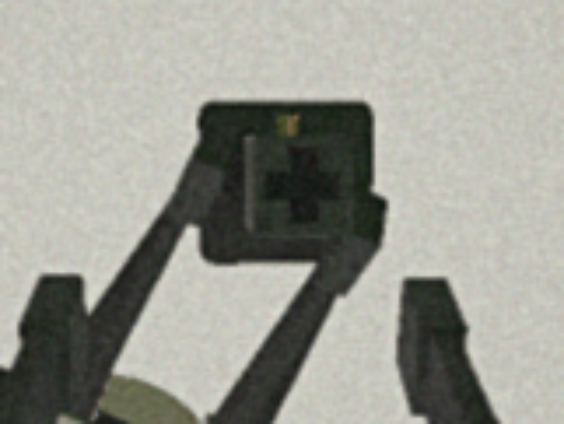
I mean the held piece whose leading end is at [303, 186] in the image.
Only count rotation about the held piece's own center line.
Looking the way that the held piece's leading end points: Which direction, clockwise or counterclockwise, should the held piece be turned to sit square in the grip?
counterclockwise
